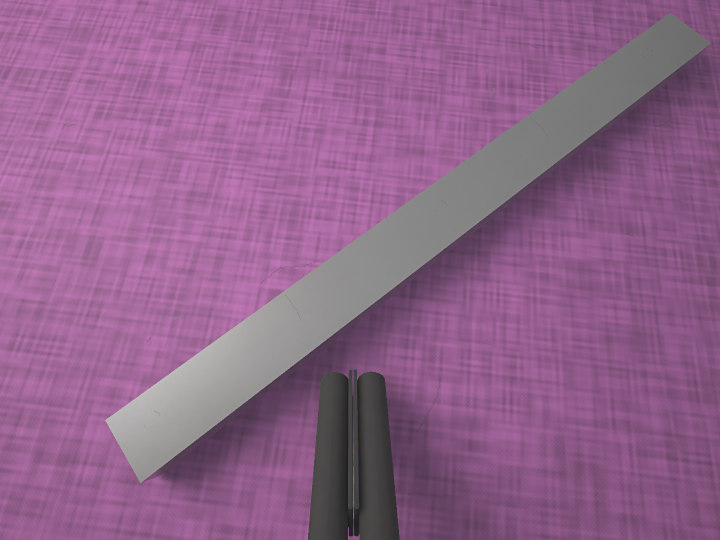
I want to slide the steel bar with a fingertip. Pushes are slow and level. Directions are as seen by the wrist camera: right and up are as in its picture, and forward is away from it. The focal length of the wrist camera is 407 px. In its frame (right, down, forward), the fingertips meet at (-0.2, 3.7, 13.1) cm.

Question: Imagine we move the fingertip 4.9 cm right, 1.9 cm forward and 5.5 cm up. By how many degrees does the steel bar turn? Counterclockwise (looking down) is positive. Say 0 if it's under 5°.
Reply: 0
